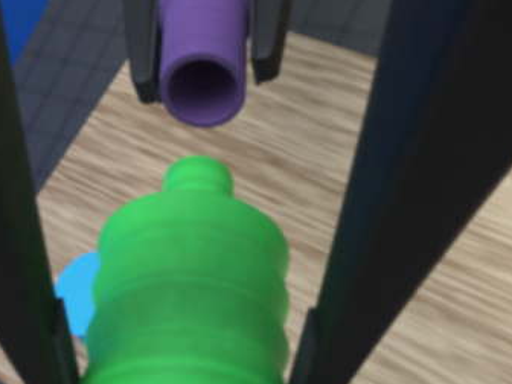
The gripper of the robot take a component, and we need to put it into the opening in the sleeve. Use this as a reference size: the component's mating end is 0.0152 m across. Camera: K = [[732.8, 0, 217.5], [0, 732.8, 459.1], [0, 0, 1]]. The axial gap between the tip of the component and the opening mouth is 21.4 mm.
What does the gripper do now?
Shift the component 4.8 mm towards the camera. Then guide it straight in.

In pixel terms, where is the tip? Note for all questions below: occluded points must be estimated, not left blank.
(199, 181)

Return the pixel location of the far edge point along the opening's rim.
(201, 121)

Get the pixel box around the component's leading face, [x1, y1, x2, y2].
[165, 155, 232, 205]

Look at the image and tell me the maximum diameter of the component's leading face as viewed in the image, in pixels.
67 px

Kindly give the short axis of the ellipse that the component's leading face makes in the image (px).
50 px

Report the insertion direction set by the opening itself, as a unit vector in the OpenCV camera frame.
[0.02, -0.91, 0.41]

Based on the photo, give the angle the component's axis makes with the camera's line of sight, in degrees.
45 degrees

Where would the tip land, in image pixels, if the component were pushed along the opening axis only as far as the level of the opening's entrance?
(202, 110)
